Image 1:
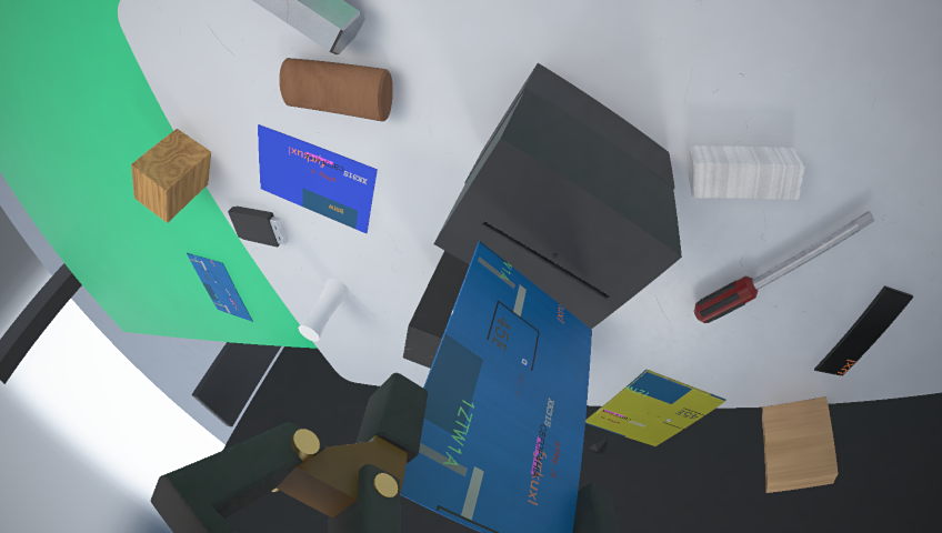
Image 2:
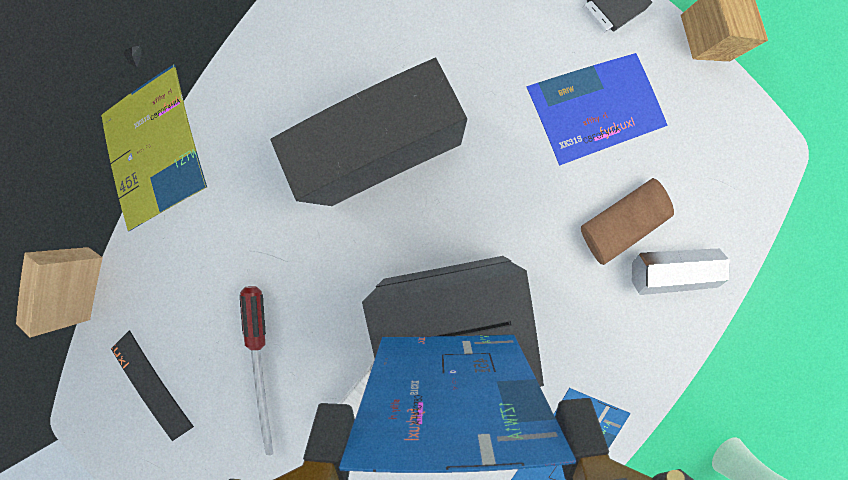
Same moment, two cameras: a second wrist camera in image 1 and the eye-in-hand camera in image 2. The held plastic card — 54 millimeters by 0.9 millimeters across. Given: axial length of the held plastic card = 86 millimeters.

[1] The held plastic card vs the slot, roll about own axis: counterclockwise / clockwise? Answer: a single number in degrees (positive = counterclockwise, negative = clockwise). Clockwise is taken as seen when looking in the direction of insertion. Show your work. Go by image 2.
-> Across its leading end, its midline runs from (385, 337) to (510, 335)
Matched to the slot, that would run from (387, 347) to (509, 325)
So it's rolled about 10° clockwise
Answer: -10

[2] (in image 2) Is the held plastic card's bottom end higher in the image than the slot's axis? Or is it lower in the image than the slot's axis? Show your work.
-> Leading end at (448, 337), slot at (448, 335)
Gap along the axis ≈ 11.8 mm
Pushed straight in, it lands at (447, 330)
Its miss has a component of 5.4 px up in the image
Scale that way ≈ 2.21 px/mm
Offset = 5.4 / 2.21 = 2.4 mm
Answer: Higher

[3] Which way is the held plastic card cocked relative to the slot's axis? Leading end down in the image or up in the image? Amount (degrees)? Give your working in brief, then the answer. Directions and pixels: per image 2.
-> Leading end at (448, 337)
50 mm back along its center line: (453, 396)
If it were straight, that would be at (450, 382)
The difference has a component of 14.8 px down in the image
At about 3.07 px/mm, that's 14.8 / 3.07 = 4.8 mm
Its tail end leans asin(4.8 / 50) = 6° that way, so its leading end points up in the image
Answer: Up, 6°
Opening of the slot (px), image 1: (548, 261)
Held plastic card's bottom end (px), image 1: (539, 288)
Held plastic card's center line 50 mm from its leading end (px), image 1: (515, 409)
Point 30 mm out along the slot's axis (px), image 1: (533, 325)
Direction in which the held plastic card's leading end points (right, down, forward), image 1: [0.23, -0.62, 0.75]
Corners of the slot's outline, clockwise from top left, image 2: (389, 344), (507, 322), (508, 325), (389, 347)
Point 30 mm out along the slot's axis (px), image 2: (449, 356)
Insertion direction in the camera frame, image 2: [0.04, -0.04, 1.00]
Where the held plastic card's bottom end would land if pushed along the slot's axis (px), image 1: (544, 265)
